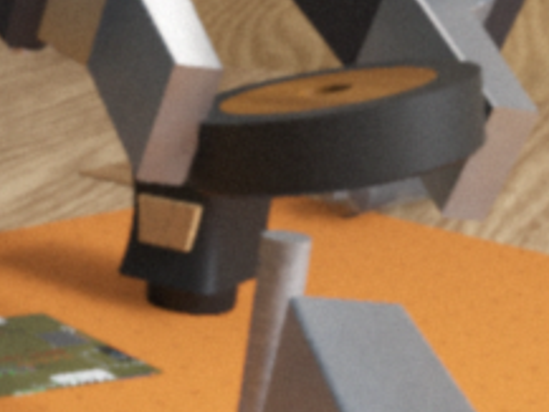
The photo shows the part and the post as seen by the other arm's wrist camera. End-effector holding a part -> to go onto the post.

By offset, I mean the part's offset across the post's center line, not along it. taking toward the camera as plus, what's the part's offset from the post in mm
+6.8 mm
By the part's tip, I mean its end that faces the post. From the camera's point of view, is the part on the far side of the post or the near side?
The near side
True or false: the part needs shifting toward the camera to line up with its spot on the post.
False
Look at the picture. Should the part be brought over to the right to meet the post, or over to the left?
left
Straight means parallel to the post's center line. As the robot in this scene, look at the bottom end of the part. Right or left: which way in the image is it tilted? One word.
right
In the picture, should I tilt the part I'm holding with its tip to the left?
Yes
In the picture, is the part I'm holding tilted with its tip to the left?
No
